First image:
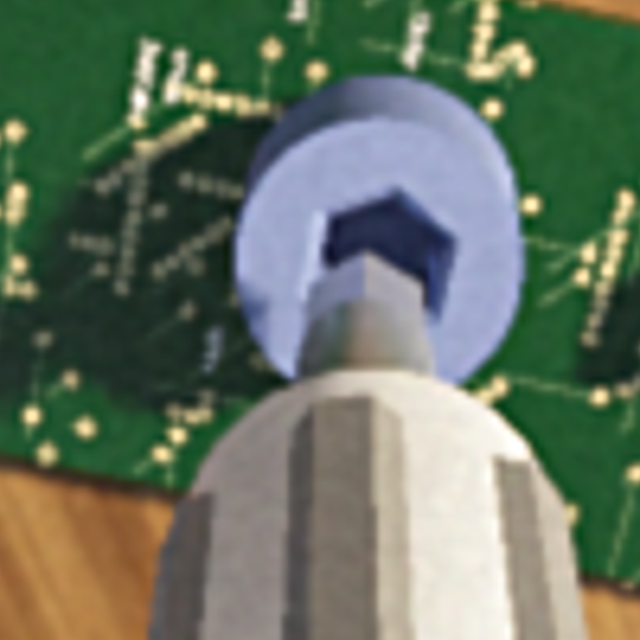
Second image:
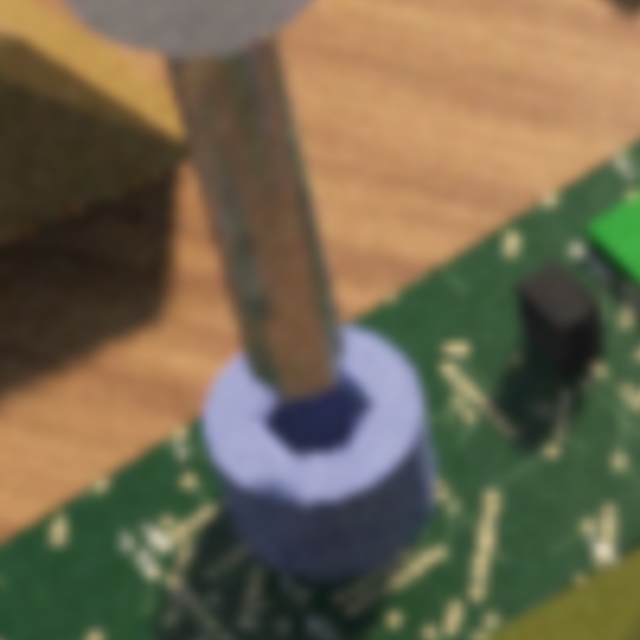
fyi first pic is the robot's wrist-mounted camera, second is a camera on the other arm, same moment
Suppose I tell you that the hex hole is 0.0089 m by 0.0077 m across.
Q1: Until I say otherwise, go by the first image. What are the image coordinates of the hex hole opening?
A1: [378, 267]

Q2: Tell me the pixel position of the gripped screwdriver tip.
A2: [363, 316]

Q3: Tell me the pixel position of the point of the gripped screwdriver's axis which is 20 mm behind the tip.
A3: [365, 421]

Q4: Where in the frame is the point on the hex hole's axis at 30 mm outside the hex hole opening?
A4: [377, 426]

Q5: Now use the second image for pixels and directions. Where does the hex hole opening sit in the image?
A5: [312, 411]

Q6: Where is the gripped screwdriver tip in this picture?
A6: [299, 366]

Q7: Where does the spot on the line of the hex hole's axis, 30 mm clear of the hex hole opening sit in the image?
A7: [247, 149]

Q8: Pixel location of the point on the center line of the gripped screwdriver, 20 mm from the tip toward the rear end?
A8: [254, 184]

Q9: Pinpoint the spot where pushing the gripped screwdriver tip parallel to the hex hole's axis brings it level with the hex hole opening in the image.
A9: [313, 424]

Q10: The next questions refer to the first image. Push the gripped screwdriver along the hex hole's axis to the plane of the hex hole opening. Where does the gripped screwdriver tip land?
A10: [364, 281]

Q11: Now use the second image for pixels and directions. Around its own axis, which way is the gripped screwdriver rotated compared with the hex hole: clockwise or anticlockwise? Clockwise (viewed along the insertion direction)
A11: Anticlockwise

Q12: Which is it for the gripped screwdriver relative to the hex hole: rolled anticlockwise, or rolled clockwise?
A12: Anticlockwise

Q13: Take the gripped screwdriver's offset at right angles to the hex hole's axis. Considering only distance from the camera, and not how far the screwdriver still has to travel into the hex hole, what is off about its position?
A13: It is too close to the camera

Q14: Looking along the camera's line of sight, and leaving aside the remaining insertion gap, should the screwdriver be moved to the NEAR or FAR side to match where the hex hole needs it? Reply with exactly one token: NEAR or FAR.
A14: FAR

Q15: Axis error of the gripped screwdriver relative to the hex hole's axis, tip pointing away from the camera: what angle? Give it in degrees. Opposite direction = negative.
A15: -1.1

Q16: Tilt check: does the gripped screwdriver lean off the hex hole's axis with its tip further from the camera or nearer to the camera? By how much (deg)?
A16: 1.1° nearer
